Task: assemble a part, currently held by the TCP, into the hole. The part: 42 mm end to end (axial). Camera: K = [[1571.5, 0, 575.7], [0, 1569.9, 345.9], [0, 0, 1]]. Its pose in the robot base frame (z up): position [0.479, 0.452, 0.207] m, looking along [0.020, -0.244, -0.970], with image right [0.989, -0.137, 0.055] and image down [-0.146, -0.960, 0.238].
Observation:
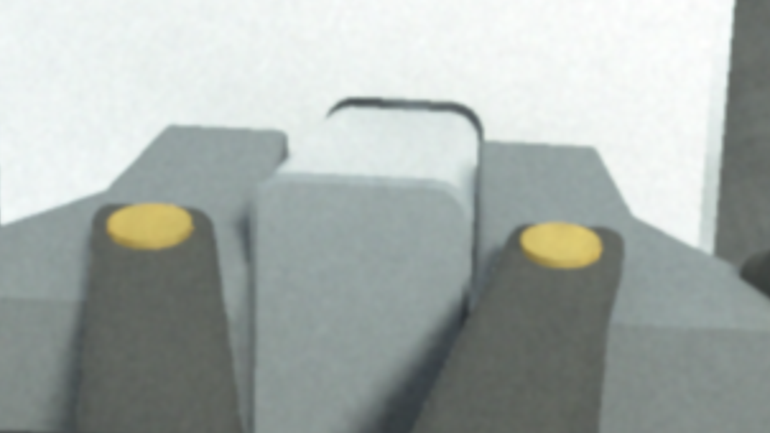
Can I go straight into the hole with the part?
Yes. It's lined up and straight, so guide it straight in.
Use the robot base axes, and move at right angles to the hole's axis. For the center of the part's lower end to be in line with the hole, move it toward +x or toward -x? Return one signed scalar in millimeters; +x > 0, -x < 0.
0.1
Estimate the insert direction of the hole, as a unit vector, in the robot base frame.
[0.00, 0.00, -1.00]
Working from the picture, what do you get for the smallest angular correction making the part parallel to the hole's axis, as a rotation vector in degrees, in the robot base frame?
[0, 0, 0]
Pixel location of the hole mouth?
[401, 208]
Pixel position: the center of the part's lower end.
[397, 216]
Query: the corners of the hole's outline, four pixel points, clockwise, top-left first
[323, 94], [486, 102], [476, 317], [319, 311]
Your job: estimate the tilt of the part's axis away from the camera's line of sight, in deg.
9.6°
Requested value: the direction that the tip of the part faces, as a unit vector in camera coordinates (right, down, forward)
[-0.05, -0.24, 0.97]
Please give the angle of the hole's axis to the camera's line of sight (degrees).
9.3°
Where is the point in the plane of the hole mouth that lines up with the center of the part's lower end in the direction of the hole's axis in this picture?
[400, 208]
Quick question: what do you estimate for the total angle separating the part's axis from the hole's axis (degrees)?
0.0°
